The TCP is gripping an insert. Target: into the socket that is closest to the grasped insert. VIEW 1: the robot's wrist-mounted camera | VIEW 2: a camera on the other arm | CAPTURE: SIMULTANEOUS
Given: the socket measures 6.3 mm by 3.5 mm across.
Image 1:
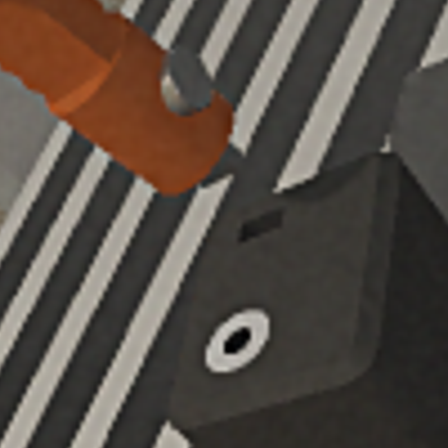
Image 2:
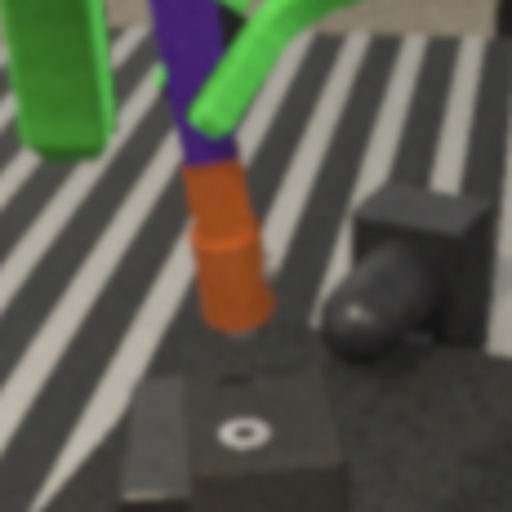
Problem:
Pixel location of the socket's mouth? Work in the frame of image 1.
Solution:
(261, 225)
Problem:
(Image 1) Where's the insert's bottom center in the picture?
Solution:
(223, 170)
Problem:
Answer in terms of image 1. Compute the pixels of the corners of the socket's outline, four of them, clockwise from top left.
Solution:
(241, 223), (285, 205), (281, 226), (237, 243)
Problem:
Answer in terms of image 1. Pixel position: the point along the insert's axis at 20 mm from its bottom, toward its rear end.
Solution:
(98, 73)
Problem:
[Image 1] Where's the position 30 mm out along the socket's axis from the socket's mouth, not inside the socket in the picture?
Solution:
(108, 48)
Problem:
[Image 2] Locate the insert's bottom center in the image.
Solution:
(243, 333)
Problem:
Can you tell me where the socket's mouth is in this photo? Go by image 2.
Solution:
(236, 379)
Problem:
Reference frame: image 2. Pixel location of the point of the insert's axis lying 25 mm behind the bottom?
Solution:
(221, 214)
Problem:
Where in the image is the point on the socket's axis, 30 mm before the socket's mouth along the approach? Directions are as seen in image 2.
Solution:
(228, 229)
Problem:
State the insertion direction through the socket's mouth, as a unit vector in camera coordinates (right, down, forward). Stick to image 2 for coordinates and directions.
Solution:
[0.02, 0.83, 0.56]
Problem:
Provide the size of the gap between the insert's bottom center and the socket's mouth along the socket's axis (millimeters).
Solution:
10
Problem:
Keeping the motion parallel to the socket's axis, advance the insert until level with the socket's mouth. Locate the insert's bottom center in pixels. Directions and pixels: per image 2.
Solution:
(245, 381)
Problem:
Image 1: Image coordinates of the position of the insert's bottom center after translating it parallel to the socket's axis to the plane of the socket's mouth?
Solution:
(271, 226)
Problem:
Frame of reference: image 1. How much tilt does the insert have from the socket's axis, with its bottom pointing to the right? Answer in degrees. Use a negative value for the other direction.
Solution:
9
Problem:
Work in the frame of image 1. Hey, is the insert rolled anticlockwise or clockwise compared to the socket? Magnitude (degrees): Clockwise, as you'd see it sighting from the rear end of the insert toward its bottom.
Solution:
Hard to tell from this view: somewhere between 9° clockwise and 34° anticlockwise. A closer look or another angle would help.
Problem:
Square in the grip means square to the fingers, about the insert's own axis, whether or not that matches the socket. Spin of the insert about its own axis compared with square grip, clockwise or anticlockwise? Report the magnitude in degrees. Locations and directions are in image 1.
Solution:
Hard to tell from this view: probably between 34° clockwise and 9° anticlockwise. A closer look or another angle would help.
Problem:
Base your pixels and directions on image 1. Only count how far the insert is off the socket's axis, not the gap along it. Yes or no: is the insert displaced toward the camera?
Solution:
Yes
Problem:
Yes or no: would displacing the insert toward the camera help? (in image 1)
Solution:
No
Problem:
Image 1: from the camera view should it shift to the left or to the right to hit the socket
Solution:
to the left
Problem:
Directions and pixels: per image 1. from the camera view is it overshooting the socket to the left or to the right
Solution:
to the right
